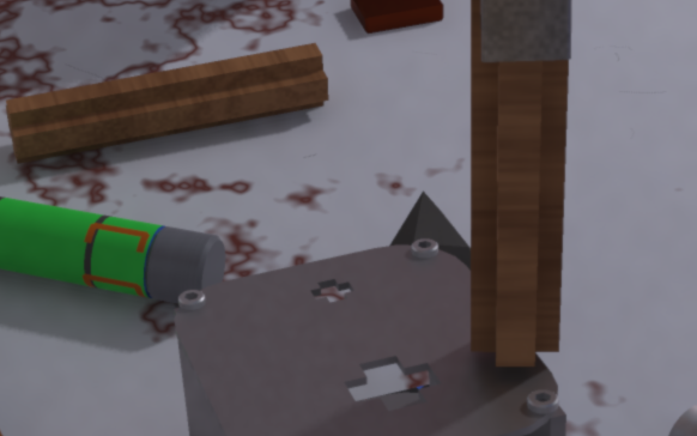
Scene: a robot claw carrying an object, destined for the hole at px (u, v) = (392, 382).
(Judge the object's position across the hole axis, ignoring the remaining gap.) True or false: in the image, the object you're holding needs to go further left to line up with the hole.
True
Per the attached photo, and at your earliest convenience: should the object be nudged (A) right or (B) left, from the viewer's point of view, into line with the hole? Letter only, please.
B
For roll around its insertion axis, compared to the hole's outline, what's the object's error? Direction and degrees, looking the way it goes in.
Clockwise 21.7°
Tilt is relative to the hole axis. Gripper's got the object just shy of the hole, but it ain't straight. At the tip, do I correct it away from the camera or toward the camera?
Toward
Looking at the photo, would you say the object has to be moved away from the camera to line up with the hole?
No
